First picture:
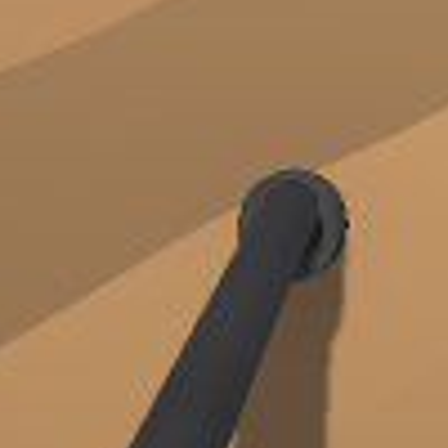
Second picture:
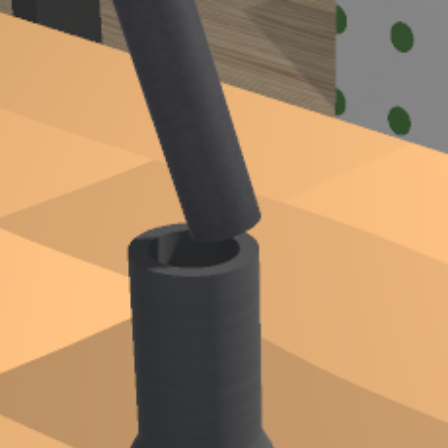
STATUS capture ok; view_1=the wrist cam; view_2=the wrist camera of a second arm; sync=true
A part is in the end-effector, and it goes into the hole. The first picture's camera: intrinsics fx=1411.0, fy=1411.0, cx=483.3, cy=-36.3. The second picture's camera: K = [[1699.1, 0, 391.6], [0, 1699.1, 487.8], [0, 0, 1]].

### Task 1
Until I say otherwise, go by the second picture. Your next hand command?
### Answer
Tilt the part's tail end 15 deg right, pivoting on its tip. Move the part 4.9 mm left. Then slide it straight in.
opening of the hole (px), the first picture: (288, 232)
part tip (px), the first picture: (290, 207)
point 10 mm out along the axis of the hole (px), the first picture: (286, 234)
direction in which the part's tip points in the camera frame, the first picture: [-0.01, -0.11, 0.99]
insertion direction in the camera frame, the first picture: [-0.11, 0.14, 0.98]
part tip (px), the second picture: (226, 225)
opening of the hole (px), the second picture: (193, 248)
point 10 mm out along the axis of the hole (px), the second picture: (191, 185)
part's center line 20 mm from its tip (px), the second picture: (185, 99)
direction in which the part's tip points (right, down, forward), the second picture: [0.24, 0.82, 0.52]
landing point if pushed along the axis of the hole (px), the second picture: (226, 245)
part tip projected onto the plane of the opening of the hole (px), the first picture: (291, 206)
